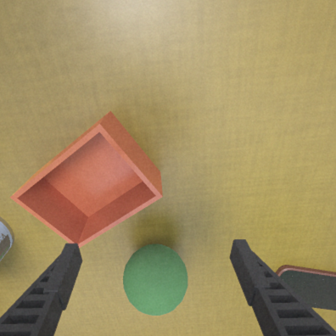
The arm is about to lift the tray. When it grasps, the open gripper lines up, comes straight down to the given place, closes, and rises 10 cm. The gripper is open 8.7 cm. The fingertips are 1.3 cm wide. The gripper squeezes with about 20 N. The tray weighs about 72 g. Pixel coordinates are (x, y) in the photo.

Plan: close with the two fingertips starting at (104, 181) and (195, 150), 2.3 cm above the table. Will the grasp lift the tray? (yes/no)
yes
